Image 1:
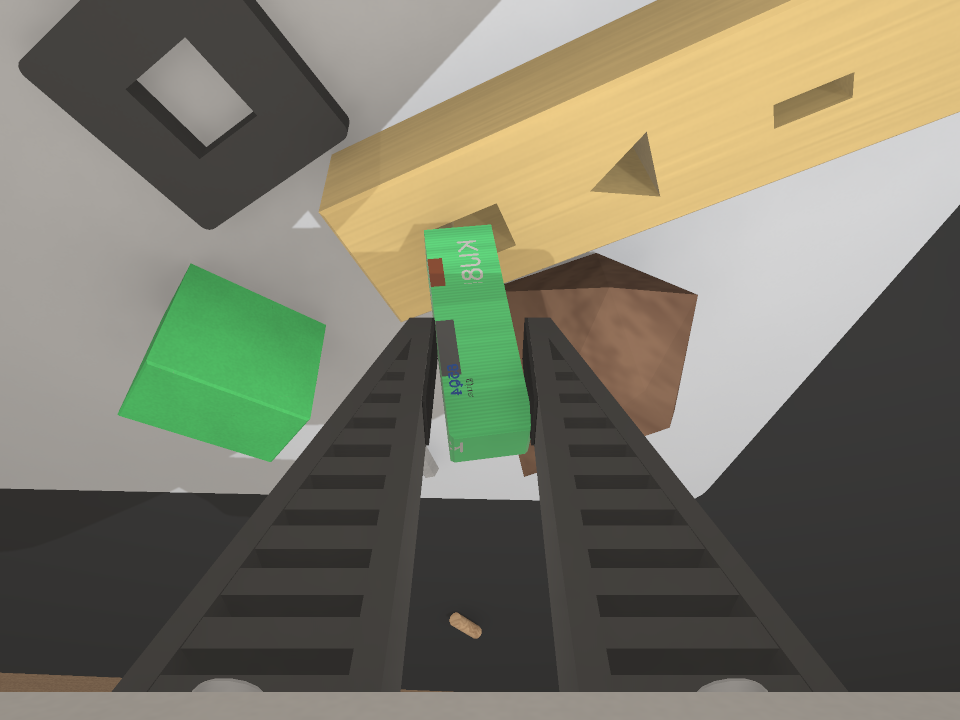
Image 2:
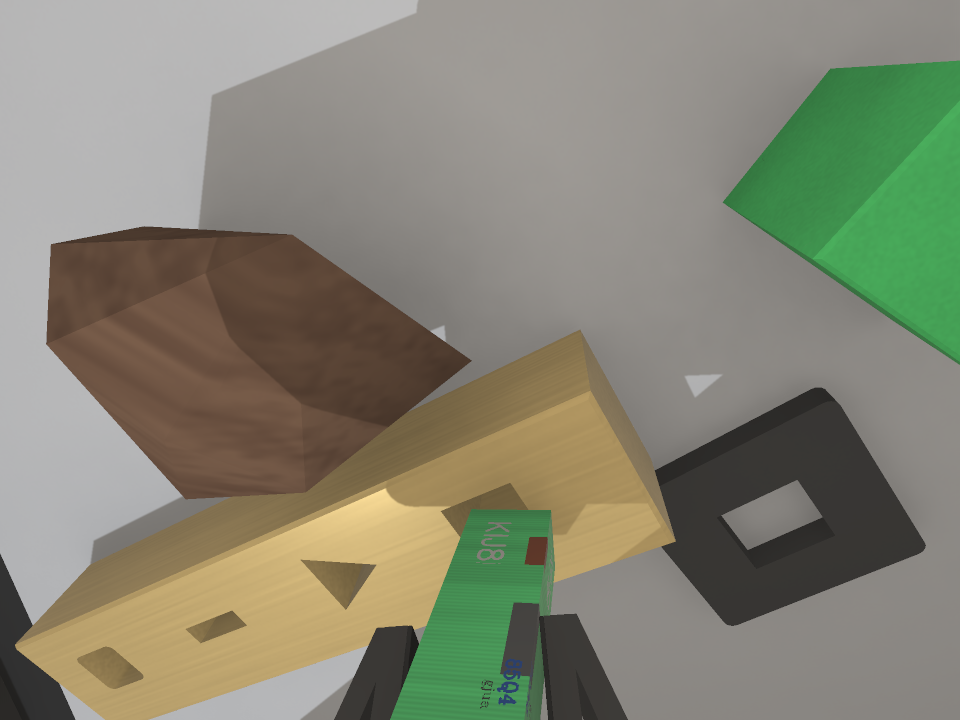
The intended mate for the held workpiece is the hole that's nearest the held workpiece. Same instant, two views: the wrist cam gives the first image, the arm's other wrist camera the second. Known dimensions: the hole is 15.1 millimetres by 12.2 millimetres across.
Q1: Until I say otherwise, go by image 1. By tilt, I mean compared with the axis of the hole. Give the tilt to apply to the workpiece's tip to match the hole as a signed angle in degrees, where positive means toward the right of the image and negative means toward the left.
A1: +3°

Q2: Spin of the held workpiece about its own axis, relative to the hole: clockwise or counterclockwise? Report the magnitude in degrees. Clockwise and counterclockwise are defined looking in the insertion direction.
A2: Clockwise, 23°

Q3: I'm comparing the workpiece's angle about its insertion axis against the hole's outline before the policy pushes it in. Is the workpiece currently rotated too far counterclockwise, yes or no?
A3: No.

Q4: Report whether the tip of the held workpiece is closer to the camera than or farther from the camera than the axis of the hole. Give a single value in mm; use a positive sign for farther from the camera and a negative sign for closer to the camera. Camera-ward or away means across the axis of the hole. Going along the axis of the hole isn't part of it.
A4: -1.1

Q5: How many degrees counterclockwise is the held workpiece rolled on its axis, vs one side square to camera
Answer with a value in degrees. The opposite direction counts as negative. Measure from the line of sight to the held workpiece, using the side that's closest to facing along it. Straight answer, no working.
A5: -6

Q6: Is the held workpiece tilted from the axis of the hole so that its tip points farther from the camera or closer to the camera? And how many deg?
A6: Closer, 11°

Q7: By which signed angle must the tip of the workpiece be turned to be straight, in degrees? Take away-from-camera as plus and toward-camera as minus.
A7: +11°
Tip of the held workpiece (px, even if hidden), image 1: [457, 244]
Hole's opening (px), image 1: [476, 237]
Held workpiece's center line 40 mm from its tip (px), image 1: [483, 401]
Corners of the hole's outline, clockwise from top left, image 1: [434, 229], [496, 203], [516, 245], [457, 268]
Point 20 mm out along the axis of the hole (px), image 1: [482, 294]
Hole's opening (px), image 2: [491, 520]
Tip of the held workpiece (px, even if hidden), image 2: [513, 535]
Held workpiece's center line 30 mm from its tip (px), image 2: [484, 664]
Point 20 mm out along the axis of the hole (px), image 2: [481, 608]
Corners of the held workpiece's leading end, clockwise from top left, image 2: [476, 510], [547, 511], [550, 560], [481, 558]
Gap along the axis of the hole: 3.4 mm
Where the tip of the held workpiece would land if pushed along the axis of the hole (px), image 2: [514, 522]
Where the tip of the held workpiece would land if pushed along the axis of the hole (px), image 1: [456, 235]

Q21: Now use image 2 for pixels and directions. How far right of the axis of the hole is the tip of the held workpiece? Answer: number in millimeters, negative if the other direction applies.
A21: 4.4

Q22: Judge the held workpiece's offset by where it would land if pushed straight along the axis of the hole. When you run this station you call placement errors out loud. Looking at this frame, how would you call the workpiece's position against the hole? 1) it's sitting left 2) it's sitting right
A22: 2

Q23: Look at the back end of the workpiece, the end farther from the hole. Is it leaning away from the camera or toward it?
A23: Toward it

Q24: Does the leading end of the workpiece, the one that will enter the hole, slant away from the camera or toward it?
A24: away
